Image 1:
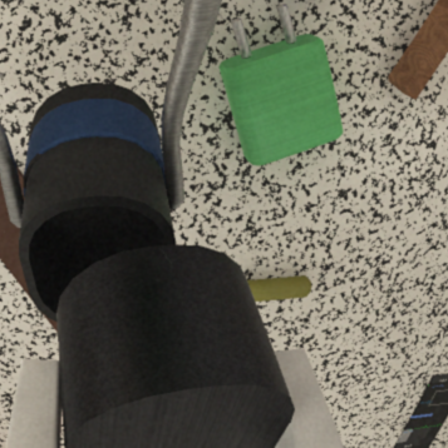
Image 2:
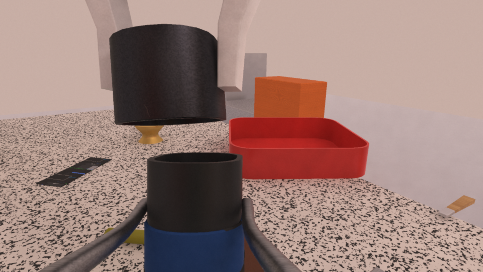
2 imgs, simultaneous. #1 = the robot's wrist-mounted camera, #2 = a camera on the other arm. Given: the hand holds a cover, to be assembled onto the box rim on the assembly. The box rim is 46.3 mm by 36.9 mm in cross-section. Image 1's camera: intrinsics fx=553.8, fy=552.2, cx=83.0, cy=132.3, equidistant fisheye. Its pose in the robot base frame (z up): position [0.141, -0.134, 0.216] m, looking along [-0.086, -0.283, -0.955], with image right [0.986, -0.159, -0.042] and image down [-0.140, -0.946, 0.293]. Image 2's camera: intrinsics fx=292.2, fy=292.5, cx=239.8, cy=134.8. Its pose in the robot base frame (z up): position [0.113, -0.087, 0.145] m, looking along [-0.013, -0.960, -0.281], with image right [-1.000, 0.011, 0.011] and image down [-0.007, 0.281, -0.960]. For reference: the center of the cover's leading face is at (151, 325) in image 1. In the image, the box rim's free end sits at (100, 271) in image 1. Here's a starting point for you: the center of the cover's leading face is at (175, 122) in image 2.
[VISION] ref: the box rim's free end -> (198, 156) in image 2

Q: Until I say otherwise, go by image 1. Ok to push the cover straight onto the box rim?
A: No. Tilt the cover's tail end 4° to the left, pivoting on its leading end. Roll it 7° anticlockwise, as seen from its tail end. Move the cover 11.0 mm to the left and 4.3 mm nearer to the camera. Then guide it straight on.
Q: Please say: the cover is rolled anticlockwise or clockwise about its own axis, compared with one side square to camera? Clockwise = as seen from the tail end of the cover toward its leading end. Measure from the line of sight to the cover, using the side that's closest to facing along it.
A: clockwise
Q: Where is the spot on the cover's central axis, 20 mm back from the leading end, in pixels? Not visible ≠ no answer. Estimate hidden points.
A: (166, 400)
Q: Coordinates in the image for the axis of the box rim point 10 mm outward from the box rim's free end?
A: (101, 302)
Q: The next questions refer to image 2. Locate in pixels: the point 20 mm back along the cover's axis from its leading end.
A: (172, 76)
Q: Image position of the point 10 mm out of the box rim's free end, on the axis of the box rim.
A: (198, 133)
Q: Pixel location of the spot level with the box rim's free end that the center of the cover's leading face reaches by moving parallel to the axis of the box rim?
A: (175, 155)
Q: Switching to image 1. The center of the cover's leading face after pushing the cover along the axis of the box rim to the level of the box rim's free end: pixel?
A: (146, 279)
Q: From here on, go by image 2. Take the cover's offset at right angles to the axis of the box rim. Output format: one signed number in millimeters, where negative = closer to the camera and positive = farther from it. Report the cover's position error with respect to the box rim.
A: 6.7
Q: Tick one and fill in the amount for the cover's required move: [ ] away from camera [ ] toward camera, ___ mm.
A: Toward camera, 6.7 mm
